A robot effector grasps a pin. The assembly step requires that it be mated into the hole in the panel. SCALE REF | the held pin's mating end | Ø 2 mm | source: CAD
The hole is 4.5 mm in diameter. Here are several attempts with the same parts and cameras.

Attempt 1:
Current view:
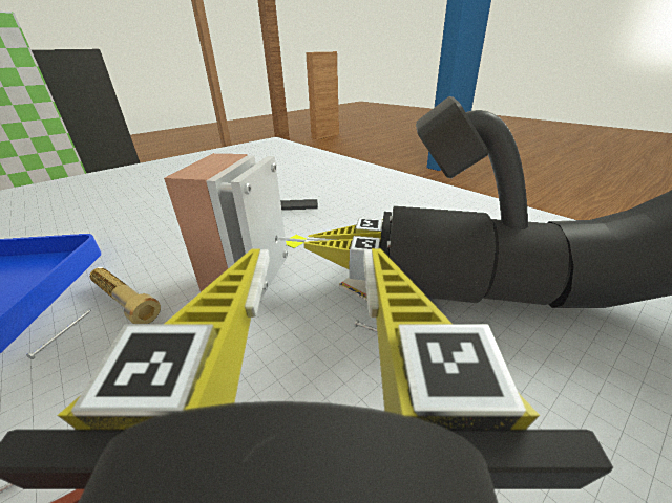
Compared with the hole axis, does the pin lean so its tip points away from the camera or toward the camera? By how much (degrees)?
toward, 2°

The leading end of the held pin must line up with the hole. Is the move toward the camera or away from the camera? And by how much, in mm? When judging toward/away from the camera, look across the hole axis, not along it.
toward, 0.6 mm
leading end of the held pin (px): (277, 238)
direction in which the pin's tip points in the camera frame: [-0.98, -0.10, 0.15]

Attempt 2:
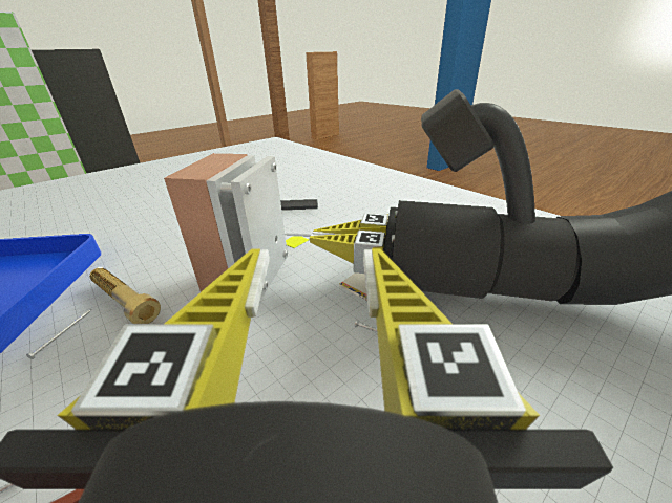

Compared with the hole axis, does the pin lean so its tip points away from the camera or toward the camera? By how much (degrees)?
away, 1°

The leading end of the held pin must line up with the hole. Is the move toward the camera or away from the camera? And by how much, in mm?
toward, 4.1 mm
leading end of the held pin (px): (283, 234)
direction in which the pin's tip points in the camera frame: [-0.98, -0.06, 0.20]

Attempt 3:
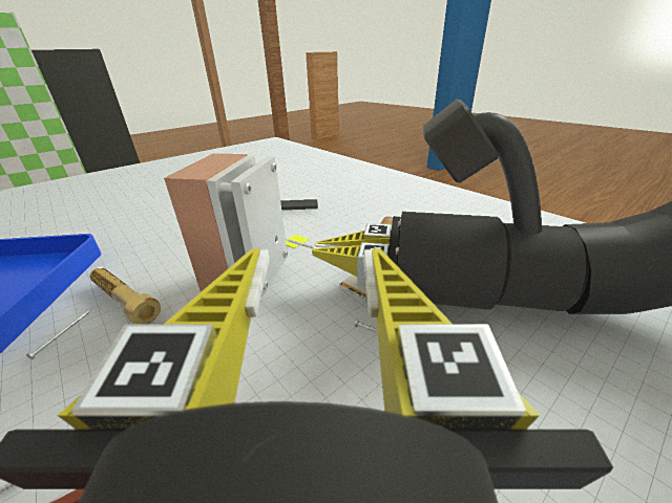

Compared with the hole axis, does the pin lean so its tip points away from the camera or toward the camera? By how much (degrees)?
toward, 6°

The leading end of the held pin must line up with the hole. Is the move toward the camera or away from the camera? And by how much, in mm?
away, 0.5 mm
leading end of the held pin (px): (285, 239)
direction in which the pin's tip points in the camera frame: [-0.96, -0.27, 0.08]

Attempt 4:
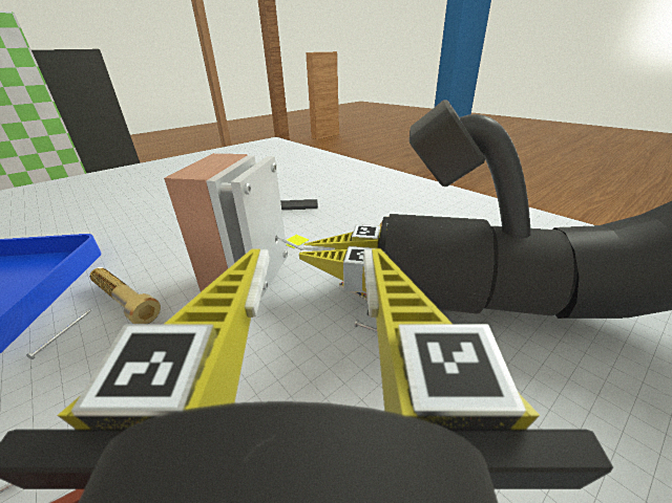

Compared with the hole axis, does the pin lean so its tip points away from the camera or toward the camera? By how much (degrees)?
away, 3°

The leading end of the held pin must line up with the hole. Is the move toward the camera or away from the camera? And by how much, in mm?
away, 0.3 mm
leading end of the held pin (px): (276, 237)
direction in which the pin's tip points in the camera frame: [-0.88, -0.42, 0.22]

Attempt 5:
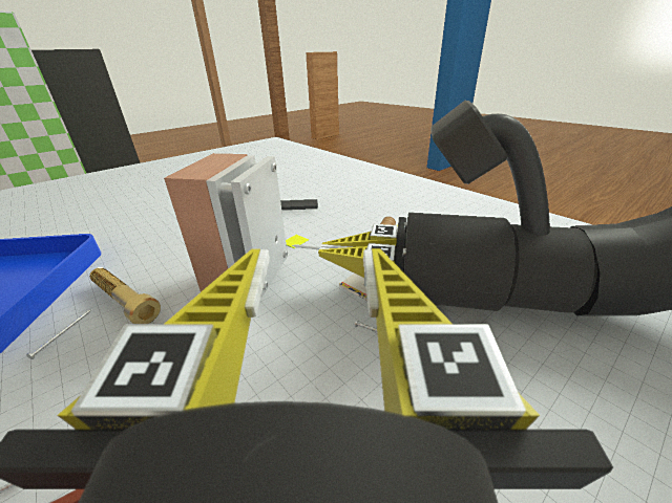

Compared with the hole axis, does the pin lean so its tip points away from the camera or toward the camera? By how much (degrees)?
0°

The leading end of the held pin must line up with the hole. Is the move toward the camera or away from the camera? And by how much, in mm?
toward, 2.6 mm
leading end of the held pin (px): (291, 245)
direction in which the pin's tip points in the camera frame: [-0.97, -0.10, 0.20]

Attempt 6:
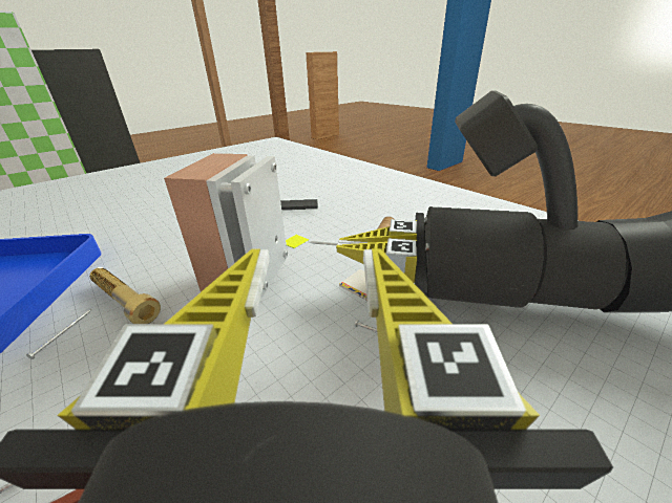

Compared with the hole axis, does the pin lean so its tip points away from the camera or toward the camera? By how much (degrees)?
0°

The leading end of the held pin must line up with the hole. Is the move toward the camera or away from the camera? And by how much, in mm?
0.0 mm
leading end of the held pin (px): (308, 242)
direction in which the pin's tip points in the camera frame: [-0.98, -0.08, 0.19]

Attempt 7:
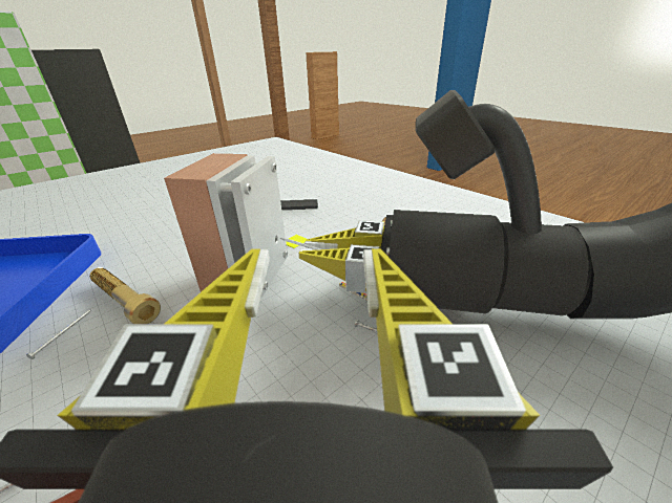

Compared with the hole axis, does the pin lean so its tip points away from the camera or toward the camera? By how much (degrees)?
away, 17°

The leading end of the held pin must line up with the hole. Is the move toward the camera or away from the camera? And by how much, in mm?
away, 0.6 mm
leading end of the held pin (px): (279, 238)
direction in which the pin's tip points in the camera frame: [-0.85, -0.25, 0.46]
